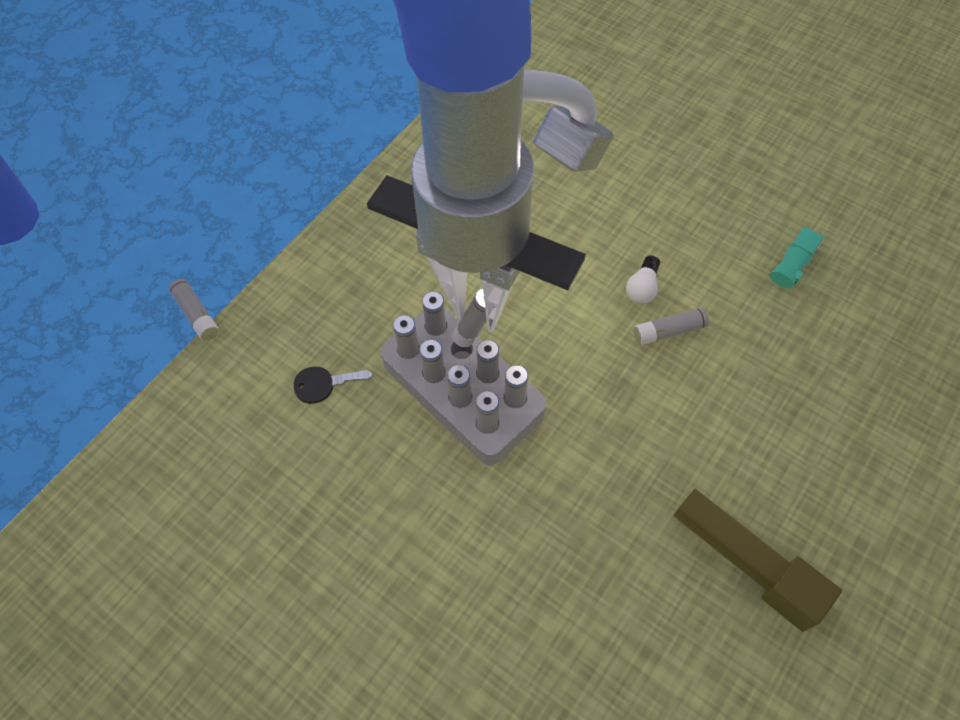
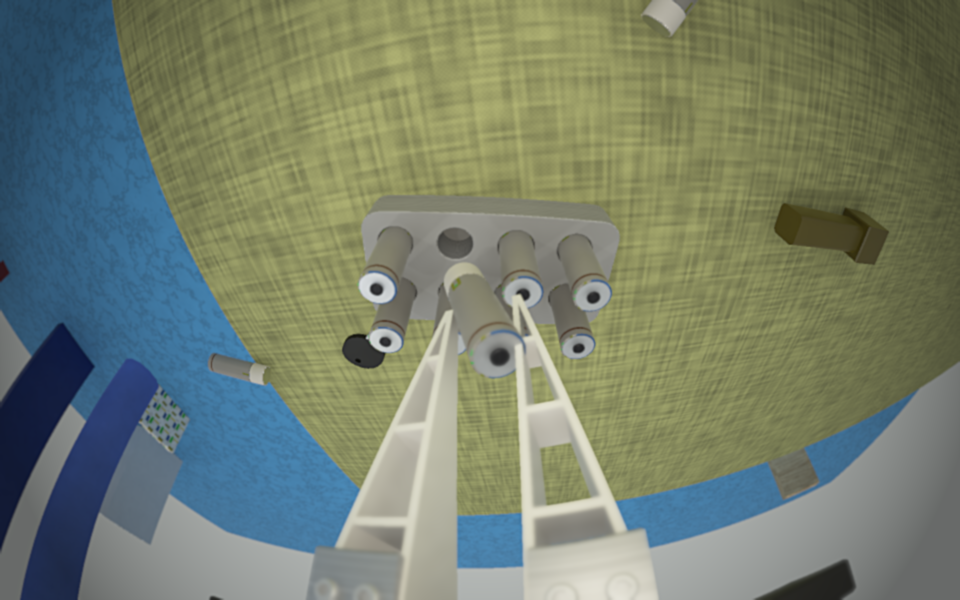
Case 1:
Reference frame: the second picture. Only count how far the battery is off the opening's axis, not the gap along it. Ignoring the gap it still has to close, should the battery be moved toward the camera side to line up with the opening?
Yes

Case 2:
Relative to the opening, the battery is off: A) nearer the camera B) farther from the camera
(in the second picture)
B

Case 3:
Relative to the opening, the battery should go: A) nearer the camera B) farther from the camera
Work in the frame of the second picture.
A

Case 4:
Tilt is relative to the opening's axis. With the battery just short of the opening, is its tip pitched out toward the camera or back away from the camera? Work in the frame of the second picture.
Back away from the camera

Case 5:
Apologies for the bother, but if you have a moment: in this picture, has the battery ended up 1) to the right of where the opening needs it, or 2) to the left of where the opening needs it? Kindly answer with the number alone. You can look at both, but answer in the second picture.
1

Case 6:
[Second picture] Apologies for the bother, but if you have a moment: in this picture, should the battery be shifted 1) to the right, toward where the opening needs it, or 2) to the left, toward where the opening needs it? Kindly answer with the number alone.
2

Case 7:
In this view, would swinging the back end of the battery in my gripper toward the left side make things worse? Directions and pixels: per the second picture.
No
